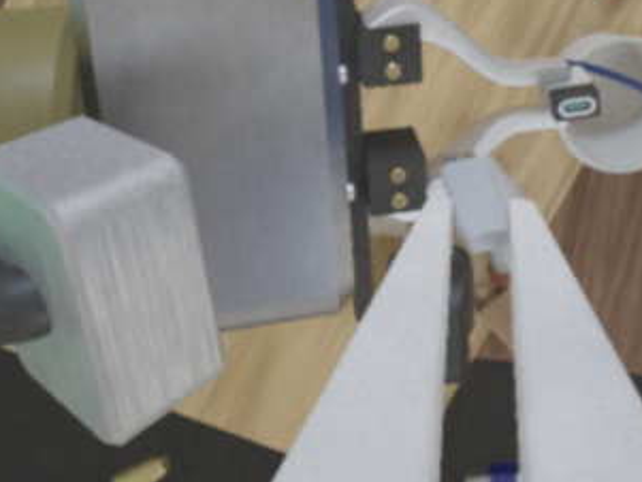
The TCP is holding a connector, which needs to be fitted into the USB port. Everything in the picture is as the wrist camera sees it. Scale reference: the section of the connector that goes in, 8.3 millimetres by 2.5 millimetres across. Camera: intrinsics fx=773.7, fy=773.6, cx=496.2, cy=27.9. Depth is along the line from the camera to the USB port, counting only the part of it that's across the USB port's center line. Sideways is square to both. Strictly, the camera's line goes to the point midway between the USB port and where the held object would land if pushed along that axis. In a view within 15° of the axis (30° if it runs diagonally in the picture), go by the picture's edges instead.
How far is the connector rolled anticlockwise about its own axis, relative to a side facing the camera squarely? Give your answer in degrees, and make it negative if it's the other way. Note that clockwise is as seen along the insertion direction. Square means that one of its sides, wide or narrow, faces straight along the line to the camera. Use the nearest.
-9
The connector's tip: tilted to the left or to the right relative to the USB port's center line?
left
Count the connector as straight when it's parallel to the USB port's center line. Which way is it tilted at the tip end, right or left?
left
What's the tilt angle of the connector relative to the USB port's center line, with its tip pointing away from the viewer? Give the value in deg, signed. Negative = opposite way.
-5
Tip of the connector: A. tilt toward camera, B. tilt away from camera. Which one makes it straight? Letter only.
B
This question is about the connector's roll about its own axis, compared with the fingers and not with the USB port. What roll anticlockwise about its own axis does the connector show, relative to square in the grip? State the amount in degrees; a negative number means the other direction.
9
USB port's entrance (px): (577, 107)
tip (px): (459, 156)
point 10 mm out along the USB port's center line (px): (585, 119)
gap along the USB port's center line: 28.1 mm
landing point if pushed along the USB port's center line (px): (451, 116)
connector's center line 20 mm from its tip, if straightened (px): (467, 192)
